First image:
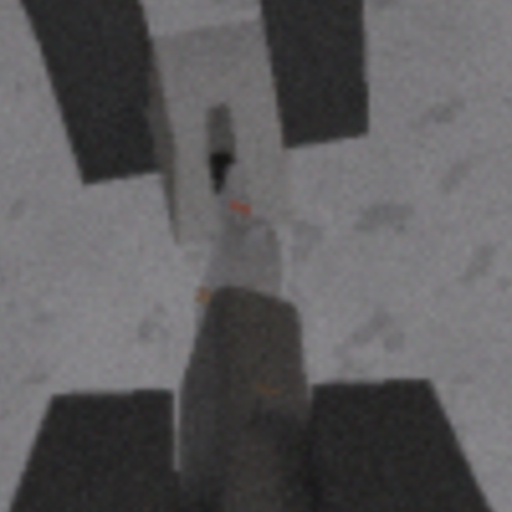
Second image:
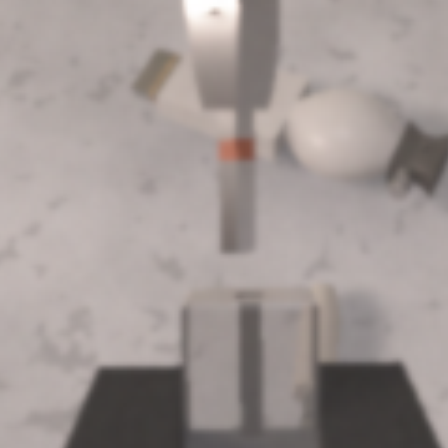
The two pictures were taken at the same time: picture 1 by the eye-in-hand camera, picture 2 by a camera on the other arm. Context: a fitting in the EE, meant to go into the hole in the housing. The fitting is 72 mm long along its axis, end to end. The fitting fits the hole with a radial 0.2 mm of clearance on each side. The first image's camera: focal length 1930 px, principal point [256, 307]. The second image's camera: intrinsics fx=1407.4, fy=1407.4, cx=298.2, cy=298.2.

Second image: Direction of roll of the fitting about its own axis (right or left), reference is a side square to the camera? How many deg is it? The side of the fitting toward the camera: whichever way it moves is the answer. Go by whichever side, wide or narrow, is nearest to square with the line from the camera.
Hard to tell from this view: somewhere between 60.0 deg left and 16.0 deg left. A closer look or another angle would help.
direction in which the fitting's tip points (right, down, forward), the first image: [-0.03, -0.46, 0.89]
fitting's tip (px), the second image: [238, 252]

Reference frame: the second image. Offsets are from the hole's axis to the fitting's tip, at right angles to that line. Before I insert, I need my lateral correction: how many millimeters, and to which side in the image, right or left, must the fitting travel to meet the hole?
1.0 mm, right

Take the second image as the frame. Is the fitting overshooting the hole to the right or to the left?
left
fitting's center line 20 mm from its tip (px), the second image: [235, 42]
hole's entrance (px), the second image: [249, 295]
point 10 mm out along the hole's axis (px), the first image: [224, 214]
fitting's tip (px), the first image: [233, 183]
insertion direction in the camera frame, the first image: [-0.03, -0.46, 0.89]

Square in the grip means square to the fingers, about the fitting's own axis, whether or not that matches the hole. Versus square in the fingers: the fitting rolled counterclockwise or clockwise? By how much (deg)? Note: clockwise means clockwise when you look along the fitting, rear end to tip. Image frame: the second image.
Unclear from this view: somewhere between 25.0 deg clockwise and 10.0 deg counterclockwise. I'd look again from closer, or from another side.
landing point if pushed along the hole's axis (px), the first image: [232, 166]
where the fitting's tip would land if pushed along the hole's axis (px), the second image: [239, 295]
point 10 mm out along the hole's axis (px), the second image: [248, 191]
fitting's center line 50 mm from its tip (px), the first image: [243, 451]
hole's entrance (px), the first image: [223, 172]
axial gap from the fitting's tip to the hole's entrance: 4.2 mm

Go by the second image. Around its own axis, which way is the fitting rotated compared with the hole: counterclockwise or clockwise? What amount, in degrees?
Unclear from this view: probably between 40.0 deg clockwise and 5.0 deg clockwise. I'd look again from closer, or from another side.
